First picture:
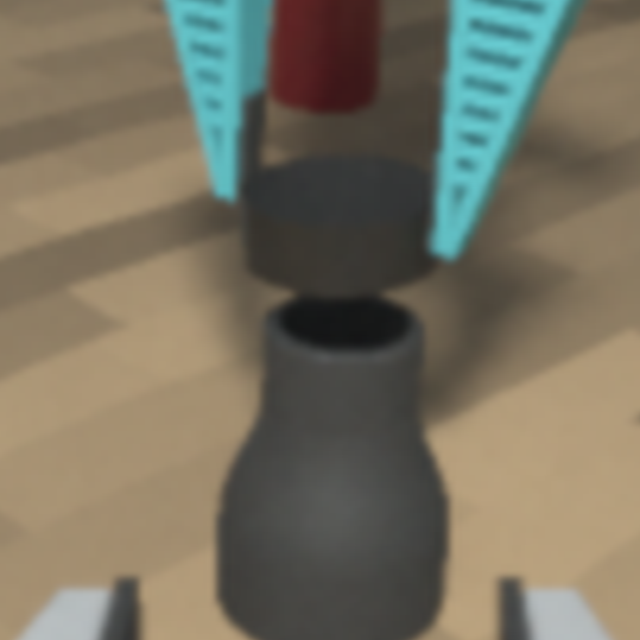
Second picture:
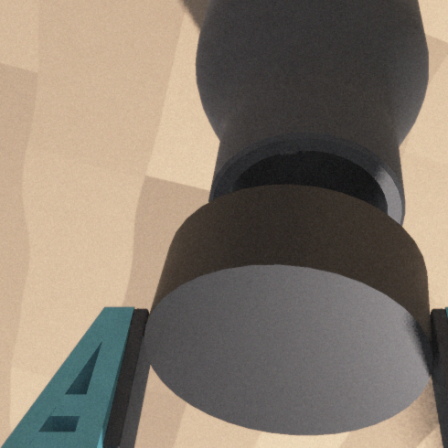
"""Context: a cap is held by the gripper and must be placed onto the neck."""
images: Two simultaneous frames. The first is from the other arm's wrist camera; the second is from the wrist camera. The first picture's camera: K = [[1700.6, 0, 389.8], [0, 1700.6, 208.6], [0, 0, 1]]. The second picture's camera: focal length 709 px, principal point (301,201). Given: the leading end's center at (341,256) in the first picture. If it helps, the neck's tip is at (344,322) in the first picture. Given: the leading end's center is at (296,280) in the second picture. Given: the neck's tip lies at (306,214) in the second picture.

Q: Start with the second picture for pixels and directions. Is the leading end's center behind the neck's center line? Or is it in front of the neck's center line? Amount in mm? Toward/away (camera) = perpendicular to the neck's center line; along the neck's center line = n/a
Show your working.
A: The second picture: leading end at (296,280), neck at (306,214)
The first picture: leading end at (341,256), neck at (344,322)
Let g be the gap along the axis, d the offset away from the second picture's camera, and s the offset to the right in the second picture
s ≈ -1.2 mm
In the second picture it looks 10.1 mm out along the axis: 0.68 g + 0.74 d + 0.01 s = 10.1
In the first picture it looks 13.0 mm out along the axis: 0.9 g - 0.39 d - 0.19 s = 13.0
Solving: g = 14.4 mm, d = 0.4 mm
So: behind, 0.4 mm

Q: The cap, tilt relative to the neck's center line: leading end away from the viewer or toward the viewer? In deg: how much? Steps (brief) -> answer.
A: Leading end at (296,280)
10 mm back along its center line: (290,333)
If it were straight, that would be at (293,332)
The difference has a component of 1.1 px away from the viewer
At about 4.38 px/mm, that's 1.1 / 4.38 = 0.3 mm
Its back end leans asin(0.3 / 10) = 2° that way, so its leading end points toward the viewer
So: toward, 2 degrees

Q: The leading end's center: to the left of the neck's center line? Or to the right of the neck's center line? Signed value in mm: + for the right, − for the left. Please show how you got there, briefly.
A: Leading end at (296,280), neck at (306,214)
Gap along the axis ≈ 14.4 mm
Pushed straight on, it lands at (299,216)
Its miss has a component of 7.2 px to the left
Scale that way ≈ 5.95 px/mm
Offset = 7.2 / 5.95 = 1.2 mm
So: -1.2
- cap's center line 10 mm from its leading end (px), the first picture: (341,210)
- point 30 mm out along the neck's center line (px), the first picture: (351,185)
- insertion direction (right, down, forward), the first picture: [-0.06, 0.93, 0.37]
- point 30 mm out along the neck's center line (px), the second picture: (301,363)
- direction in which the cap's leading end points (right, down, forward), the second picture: [0.08, -0.68, 0.73]
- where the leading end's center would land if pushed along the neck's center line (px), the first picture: (338,321)

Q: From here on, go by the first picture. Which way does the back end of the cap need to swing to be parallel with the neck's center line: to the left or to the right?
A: right

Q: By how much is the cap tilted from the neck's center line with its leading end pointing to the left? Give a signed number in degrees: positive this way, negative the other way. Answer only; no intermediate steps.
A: -3
